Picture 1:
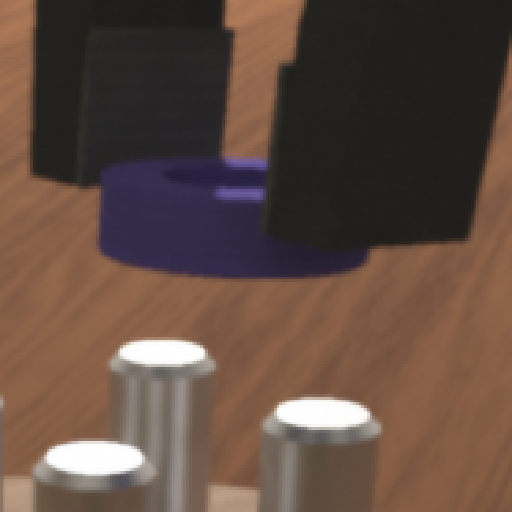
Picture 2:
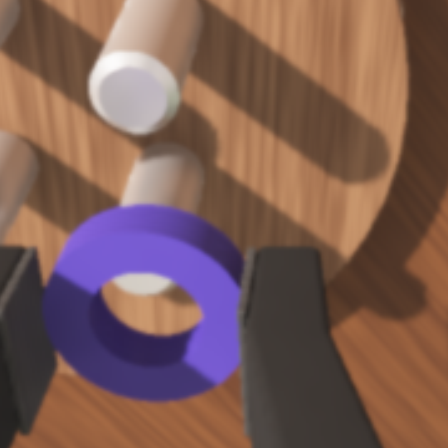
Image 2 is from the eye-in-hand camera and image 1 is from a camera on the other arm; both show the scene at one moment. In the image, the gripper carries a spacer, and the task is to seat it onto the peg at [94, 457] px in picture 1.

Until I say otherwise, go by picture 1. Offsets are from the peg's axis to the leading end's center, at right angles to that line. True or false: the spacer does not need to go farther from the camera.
True
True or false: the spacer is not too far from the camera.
False
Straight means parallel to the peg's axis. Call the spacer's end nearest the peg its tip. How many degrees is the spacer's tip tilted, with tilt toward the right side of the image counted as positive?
-2°
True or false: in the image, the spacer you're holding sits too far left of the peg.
False
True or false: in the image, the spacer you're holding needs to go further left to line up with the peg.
True
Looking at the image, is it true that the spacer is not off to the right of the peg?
No
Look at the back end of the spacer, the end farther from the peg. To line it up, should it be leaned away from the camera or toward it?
Toward it
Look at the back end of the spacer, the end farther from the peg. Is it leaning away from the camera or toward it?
Away
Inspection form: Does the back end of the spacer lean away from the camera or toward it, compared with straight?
The back end leans 3° away from the camera.
